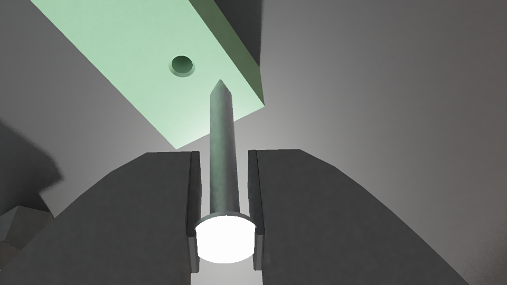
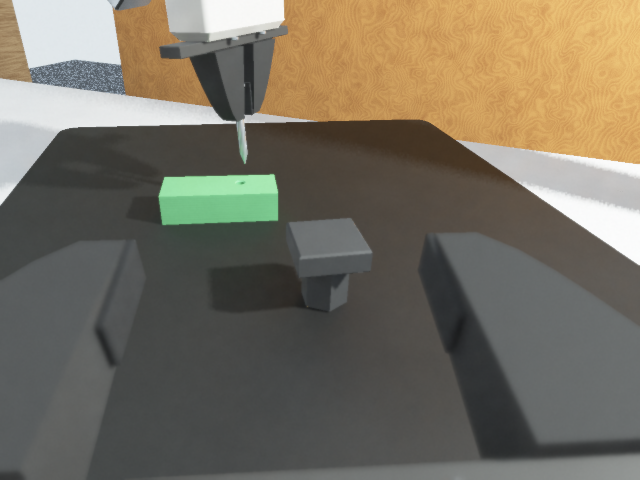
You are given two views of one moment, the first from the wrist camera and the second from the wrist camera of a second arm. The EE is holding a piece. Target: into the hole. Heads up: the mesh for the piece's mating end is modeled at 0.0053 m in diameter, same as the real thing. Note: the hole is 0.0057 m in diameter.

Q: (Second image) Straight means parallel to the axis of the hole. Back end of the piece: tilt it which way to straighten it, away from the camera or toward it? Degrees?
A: Toward the camera, 3°

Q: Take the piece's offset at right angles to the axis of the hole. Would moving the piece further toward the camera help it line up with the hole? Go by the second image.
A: Yes

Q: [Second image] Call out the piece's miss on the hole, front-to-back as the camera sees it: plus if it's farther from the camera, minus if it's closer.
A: +9.8 mm

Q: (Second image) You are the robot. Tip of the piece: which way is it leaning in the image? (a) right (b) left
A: a

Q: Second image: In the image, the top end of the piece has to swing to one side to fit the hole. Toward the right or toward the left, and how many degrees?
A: Toward the right, 4°

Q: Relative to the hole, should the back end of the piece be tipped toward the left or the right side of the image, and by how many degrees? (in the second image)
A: Toward the right side, 4 degrees

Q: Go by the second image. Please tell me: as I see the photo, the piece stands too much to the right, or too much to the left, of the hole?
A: Too much to the right
